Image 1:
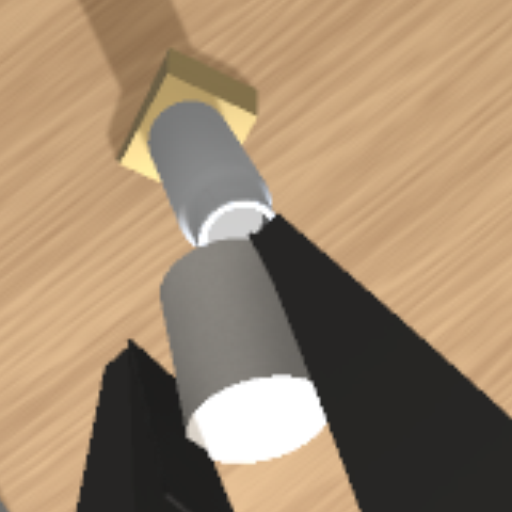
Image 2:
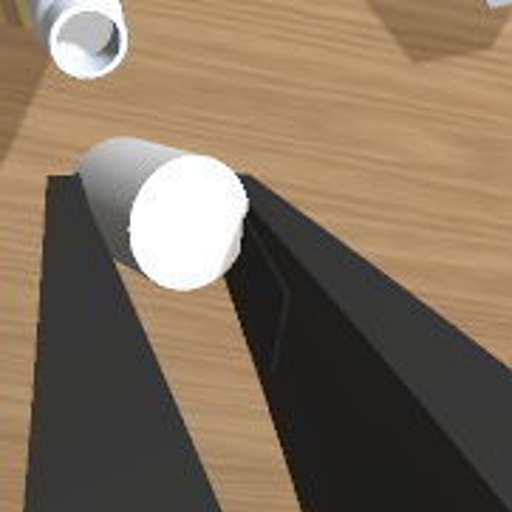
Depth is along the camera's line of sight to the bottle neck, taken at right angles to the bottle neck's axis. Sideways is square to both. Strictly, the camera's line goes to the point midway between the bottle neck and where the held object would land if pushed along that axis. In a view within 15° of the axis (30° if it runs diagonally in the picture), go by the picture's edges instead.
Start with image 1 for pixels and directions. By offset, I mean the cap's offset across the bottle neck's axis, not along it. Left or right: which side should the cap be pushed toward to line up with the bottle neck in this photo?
right
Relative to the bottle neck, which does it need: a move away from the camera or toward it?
away
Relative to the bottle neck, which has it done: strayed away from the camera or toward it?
toward
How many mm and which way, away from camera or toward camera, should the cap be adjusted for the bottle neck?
13.2 mm away from the camera.
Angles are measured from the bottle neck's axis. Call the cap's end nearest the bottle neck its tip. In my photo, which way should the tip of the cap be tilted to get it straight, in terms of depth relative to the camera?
Away from the camera
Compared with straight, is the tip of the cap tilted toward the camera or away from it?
The tip is tilted 20° toward the camera.
